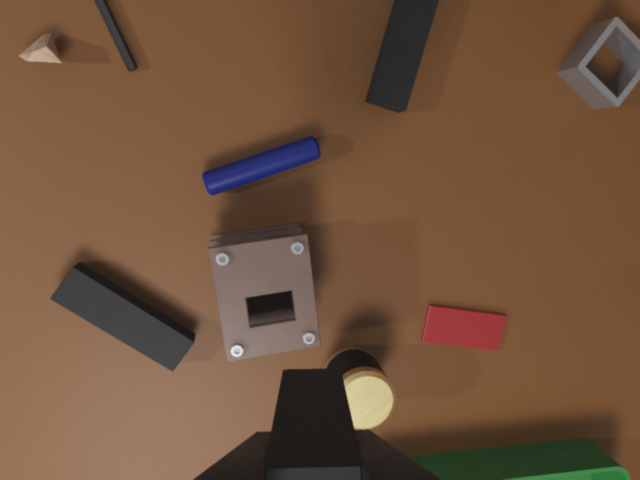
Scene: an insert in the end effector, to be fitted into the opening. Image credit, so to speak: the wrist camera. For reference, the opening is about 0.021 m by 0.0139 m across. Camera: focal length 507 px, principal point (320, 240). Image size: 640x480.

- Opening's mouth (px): (271, 308)
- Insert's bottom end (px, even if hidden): (312, 386)
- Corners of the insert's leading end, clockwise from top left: (284, 370), (339, 369), (339, 402), (284, 403)
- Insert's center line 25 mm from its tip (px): (312, 414)
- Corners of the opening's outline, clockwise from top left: (246, 298), (292, 290), (295, 319), (250, 327)
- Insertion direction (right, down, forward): [-0.16, -0.18, 0.97]
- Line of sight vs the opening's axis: 18 deg
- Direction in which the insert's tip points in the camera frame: [-0.02, -0.02, 1.00]
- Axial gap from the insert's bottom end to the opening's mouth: 71.4 mm
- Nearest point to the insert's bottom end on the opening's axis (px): (287, 377)
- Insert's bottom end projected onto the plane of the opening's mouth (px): (289, 315)
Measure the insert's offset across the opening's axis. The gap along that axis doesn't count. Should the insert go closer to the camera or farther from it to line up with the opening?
Closer
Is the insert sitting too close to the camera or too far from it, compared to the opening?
Too far
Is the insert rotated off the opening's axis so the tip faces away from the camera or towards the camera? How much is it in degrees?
11 deg away
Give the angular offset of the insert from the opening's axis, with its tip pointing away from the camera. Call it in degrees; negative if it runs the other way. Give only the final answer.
11
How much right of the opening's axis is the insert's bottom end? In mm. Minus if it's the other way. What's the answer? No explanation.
7.0
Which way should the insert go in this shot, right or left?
It should go left.
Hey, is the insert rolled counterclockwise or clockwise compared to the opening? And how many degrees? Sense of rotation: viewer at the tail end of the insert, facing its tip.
7 deg clockwise
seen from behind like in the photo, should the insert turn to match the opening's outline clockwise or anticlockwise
anticlockwise
